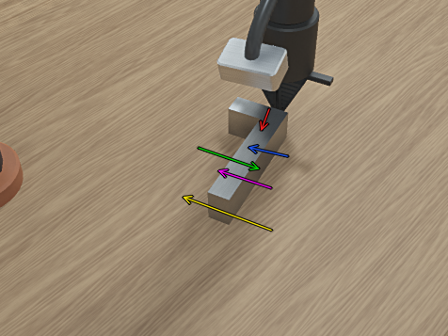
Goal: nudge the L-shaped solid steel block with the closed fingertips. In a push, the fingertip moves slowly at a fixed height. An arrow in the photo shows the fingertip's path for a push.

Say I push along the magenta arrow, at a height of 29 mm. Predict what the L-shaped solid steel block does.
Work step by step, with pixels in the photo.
The push goes from (271, 188) to (219, 170).
In the photo, it goes mostly left.
The center of mass is at (249, 153). Projected to the push's height, it's at (249, 144).
The push's line passes below the center of mass.
Pushing left, below the center of mass, turns it clockwise.
Answer: It slides, and turns clockwise by about 25° (seen from above).
